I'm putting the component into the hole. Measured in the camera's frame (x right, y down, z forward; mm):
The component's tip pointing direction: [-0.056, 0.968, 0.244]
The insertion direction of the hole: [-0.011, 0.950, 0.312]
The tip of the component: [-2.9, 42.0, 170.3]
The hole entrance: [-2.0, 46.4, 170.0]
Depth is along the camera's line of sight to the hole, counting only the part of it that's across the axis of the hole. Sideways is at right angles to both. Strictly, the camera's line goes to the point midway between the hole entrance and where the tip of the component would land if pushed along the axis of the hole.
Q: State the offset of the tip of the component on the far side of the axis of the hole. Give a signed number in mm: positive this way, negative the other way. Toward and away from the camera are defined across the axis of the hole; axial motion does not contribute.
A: 2
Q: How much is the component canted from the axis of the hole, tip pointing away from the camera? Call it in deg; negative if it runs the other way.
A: -4
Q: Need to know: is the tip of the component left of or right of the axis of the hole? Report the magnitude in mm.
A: Left, 1 mm
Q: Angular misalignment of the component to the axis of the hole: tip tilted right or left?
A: Left
